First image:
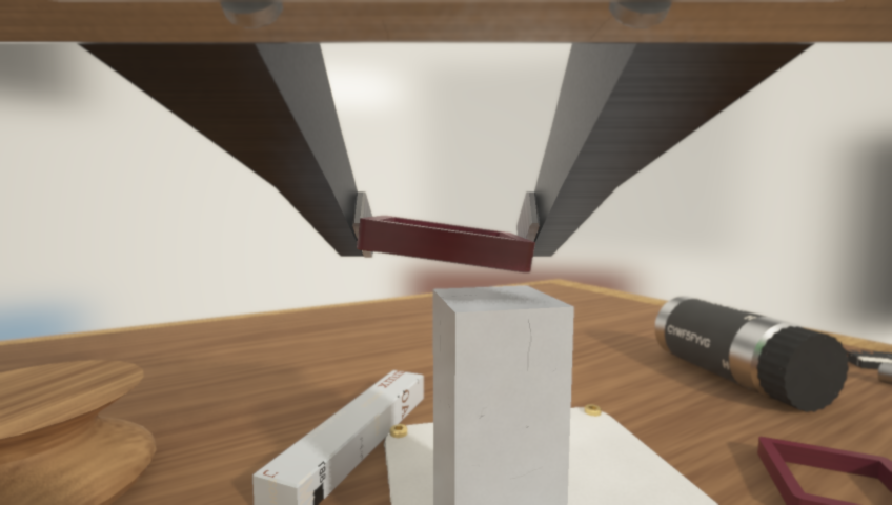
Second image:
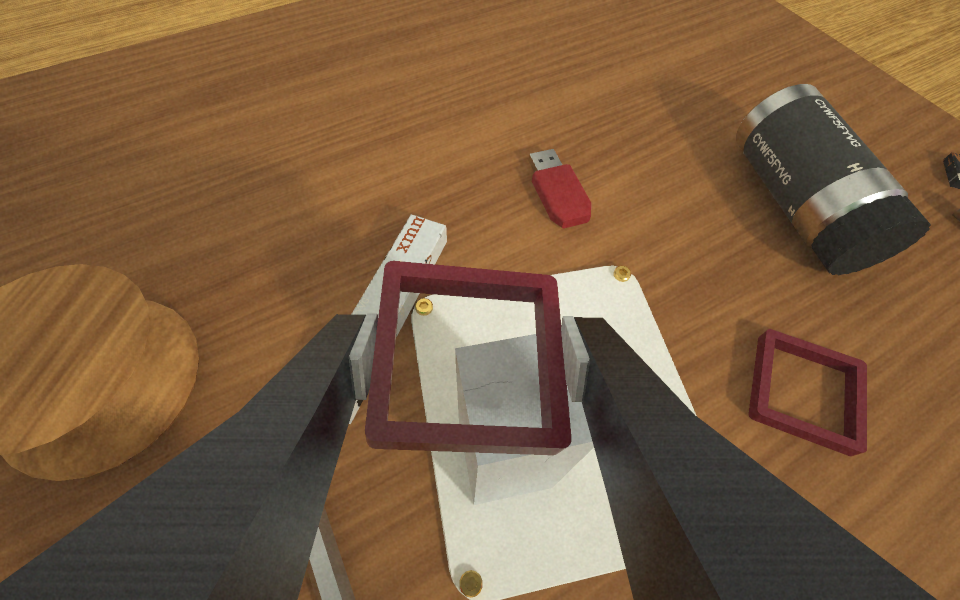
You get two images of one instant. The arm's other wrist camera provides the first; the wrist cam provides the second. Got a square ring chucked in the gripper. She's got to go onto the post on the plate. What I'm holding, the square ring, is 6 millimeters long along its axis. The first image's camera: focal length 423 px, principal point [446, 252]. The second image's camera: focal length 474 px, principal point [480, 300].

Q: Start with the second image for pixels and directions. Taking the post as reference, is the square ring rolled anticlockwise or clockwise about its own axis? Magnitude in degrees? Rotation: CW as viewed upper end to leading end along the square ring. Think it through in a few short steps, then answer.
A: Across its leading end, its midline runs from [376, 354] to [554, 365]
Matched to the post, that would run from [376, 372] to [551, 349]
So it's rolled about 12° clockwise
Answer: clockwise, 12 degrees

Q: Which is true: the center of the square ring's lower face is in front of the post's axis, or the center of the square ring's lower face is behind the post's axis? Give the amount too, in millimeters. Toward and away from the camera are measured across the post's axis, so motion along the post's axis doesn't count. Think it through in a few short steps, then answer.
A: The second image: leading end at [467, 360], post at [524, 391]
The first image: leading end at [444, 252], post at [496, 297]
Let g be the gap along the axis, d the offset away from the second image's camera, and s the offset to the right in the second image
s ≈ -12.2 mm
In the second image it looks 2.1 mm out along the axis: 0.34 g + 0.93 d + 0.17 s = 2.1
In the first image it looks 10.0 mm out along the axis: 0.98 g + 0.2 d - 0.01 s = 10.0
Solving: g = 9.9 mm, d = 0.9 mm
Answer: behind, 0.9 mm

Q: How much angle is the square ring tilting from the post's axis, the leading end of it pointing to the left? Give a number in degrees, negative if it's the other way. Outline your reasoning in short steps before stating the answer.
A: Leading end at [467, 360]
10 mm back along its center line: [475, 338]
If it were straight, that would be at [467, 338]
The difference has a component of 7.9 px to the right
At about 5.76 px/mm, that's 7.9 / 5.76 = 1.4 mm
Its upper end leans asin(1.4 / 10) = 8° that way, so its leading end points to the left
Answer: 8

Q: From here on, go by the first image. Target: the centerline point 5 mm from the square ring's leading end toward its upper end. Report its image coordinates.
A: [447, 231]

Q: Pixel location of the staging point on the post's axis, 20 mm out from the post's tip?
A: [497, 208]

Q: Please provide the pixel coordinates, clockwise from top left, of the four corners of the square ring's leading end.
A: [354, 249], [381, 237], [506, 254], [532, 274]

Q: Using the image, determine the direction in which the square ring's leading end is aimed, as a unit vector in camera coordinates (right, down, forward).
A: [-0.14, 0.98, 0.11]

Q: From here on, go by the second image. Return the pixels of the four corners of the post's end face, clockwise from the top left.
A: [454, 348], [565, 328], [601, 439], [477, 465]

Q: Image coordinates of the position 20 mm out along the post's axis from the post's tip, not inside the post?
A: [537, 353]

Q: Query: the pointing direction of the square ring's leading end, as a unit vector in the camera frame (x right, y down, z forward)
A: [-0.16, 0.49, 0.86]

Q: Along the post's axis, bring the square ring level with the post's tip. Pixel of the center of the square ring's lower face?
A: [467, 378]

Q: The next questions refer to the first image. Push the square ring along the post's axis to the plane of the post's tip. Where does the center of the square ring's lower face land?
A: [444, 294]
